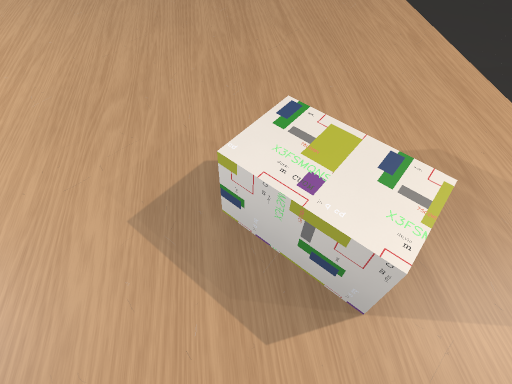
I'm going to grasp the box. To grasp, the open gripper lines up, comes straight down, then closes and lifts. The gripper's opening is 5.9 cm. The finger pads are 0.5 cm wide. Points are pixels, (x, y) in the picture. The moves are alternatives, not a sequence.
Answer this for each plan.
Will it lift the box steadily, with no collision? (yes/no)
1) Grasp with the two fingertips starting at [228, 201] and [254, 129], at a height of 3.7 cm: no
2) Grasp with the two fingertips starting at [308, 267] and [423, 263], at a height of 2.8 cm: no
